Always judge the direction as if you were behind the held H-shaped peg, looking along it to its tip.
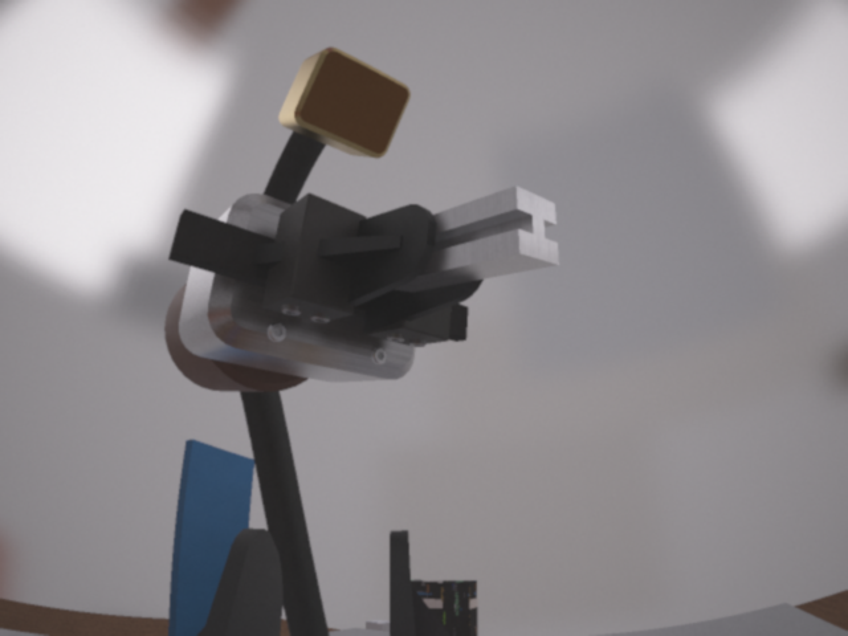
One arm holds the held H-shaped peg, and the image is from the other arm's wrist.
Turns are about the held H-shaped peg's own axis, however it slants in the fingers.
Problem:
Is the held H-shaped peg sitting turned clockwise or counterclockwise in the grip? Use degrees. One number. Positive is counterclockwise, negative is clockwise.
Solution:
-8.9
